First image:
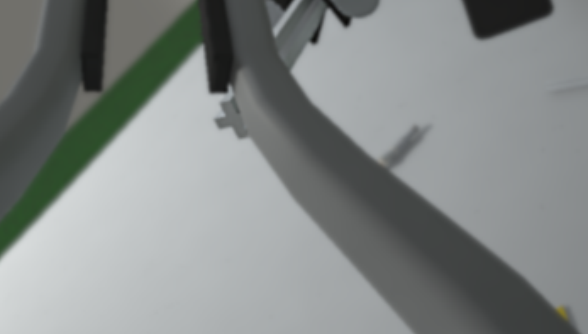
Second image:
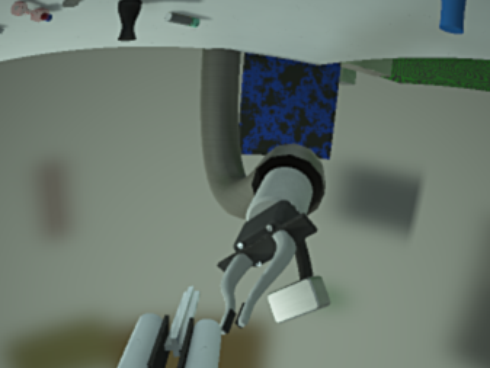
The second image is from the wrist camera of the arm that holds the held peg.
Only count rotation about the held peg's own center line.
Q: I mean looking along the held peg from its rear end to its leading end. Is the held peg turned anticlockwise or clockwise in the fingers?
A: anticlockwise

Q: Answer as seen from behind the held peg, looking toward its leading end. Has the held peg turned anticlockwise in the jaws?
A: yes

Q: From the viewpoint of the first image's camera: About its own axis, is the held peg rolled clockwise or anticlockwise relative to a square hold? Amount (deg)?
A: clockwise, 10°
